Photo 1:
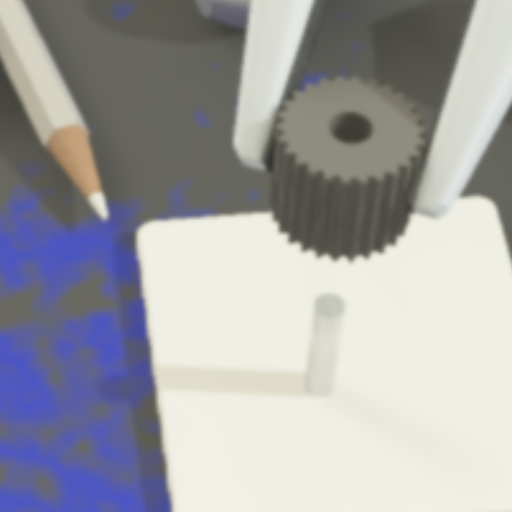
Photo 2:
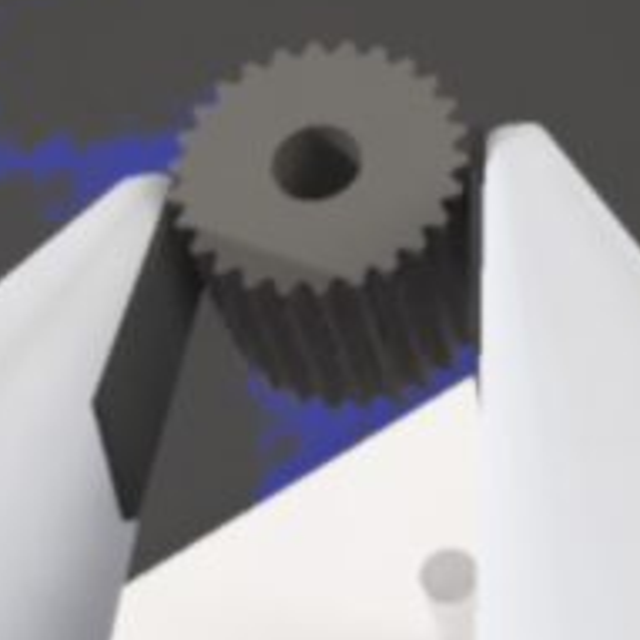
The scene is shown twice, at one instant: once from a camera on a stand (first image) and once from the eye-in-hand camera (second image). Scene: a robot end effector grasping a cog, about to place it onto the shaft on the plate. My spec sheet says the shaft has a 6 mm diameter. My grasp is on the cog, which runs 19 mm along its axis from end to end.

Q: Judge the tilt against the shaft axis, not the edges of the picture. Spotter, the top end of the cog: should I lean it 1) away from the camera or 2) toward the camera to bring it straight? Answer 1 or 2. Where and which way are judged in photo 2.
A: 1

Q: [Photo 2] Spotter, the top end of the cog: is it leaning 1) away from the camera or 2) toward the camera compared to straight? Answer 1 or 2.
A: 2

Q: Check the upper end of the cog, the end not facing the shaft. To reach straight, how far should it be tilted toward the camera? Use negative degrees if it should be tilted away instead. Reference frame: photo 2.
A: -2°

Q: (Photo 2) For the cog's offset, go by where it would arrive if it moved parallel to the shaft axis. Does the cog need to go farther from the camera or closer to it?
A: Closer to the camera, by 9.9 mm.
